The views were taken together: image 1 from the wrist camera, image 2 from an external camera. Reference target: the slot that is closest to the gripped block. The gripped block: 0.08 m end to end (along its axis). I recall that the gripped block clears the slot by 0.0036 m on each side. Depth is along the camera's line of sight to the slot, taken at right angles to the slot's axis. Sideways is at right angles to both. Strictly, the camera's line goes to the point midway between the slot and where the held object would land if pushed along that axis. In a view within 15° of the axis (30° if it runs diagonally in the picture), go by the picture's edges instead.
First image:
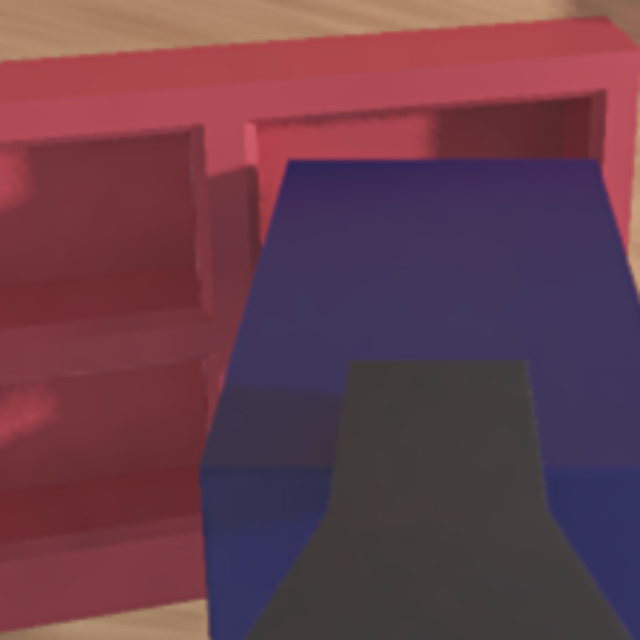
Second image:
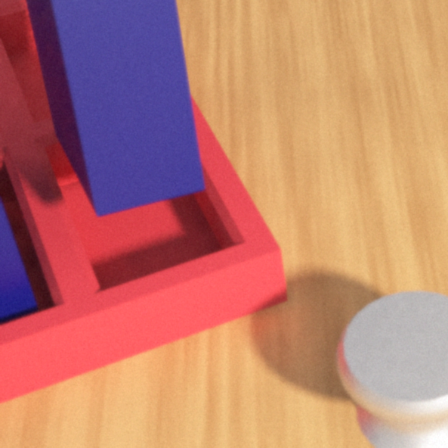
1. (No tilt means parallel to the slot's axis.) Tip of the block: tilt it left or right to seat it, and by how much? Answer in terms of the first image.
Left by 10.5°

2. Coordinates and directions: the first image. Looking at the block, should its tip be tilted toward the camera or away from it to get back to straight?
toward
